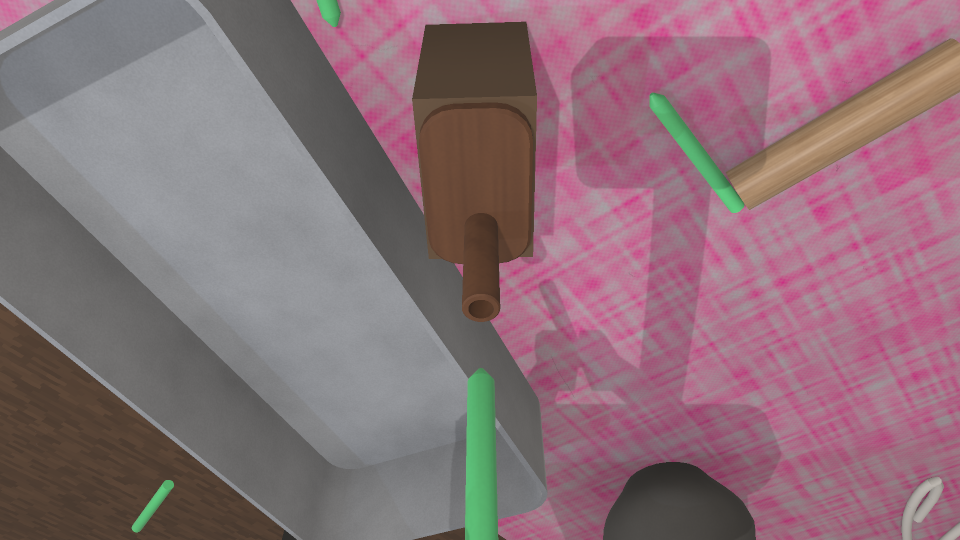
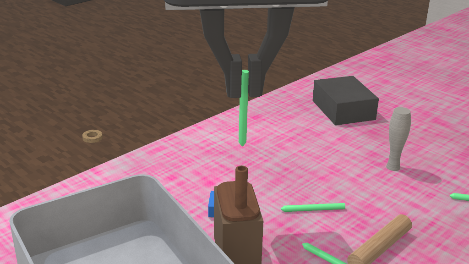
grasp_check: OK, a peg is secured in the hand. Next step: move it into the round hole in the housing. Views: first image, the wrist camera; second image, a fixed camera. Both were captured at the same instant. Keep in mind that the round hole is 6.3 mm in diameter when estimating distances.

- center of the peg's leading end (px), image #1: (481, 370)
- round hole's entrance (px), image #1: (481, 309)
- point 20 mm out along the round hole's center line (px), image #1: (481, 370)
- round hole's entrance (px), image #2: (241, 168)
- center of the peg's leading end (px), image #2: (242, 145)
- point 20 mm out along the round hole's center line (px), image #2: (242, 146)
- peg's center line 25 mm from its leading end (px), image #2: (243, 116)
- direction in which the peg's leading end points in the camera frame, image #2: [-0.02, 0.87, 0.49]
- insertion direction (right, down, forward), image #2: [-0.02, 0.87, 0.48]
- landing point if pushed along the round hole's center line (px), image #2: (241, 168)
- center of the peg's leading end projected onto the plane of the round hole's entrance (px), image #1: (481, 308)
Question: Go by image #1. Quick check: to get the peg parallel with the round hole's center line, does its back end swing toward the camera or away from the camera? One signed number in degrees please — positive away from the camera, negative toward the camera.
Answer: 0
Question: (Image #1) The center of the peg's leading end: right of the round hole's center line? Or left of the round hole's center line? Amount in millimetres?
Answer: 0.0 mm
